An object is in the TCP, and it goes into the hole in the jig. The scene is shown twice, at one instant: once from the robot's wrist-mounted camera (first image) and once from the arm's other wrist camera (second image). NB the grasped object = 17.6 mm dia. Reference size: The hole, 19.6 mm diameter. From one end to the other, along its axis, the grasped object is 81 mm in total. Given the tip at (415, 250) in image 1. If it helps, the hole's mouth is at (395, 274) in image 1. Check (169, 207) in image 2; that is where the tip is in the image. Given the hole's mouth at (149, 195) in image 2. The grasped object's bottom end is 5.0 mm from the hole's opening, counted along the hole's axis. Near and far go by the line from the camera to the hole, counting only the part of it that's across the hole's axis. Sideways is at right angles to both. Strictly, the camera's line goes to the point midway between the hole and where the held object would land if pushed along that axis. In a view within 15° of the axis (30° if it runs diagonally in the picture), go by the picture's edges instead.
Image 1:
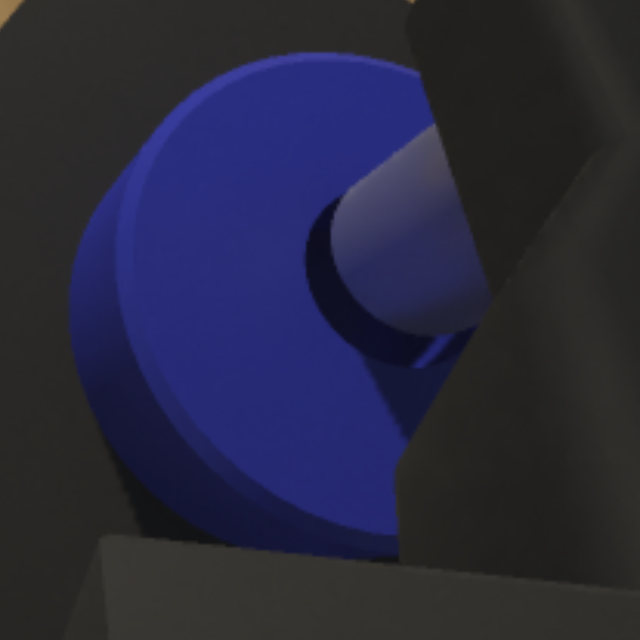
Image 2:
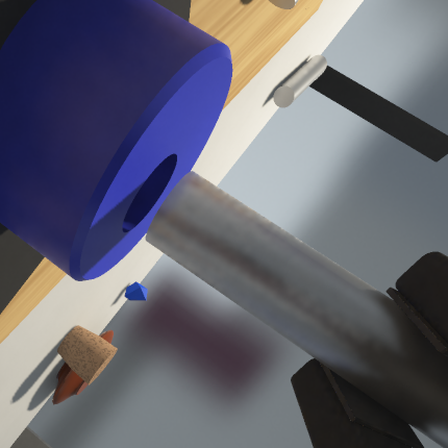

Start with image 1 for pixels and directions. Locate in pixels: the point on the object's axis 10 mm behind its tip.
(457, 226)
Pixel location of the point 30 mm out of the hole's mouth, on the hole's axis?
(537, 198)
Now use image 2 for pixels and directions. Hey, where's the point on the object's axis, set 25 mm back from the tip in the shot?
(266, 272)
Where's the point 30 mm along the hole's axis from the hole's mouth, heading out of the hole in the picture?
(264, 275)
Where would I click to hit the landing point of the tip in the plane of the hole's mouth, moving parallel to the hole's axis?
(151, 194)
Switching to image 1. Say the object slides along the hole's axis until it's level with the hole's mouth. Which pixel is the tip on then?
(395, 261)
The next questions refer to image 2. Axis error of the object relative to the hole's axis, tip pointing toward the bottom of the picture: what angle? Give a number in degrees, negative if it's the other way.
1
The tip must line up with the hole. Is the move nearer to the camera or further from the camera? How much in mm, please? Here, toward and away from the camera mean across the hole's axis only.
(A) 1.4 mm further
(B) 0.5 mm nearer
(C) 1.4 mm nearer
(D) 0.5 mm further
C
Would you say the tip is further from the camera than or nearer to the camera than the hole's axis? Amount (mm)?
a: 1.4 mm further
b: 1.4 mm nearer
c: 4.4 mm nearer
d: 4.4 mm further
a
